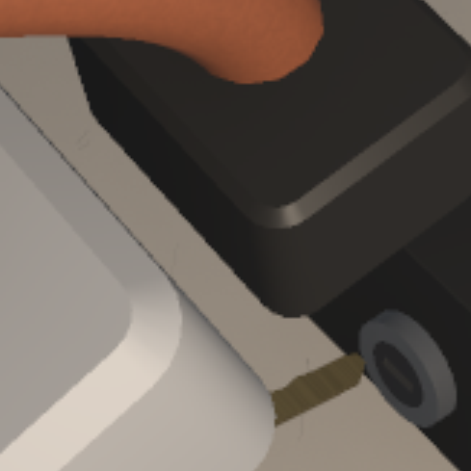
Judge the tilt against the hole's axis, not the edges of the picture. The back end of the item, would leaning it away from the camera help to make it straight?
Yes
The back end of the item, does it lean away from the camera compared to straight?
No
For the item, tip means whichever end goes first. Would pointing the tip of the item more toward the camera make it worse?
No
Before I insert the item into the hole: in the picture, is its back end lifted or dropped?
Lifted
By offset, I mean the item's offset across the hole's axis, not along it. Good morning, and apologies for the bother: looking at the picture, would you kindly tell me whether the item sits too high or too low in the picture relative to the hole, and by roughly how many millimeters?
Too high, by 5.5 mm
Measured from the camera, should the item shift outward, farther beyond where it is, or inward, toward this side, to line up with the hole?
Inward
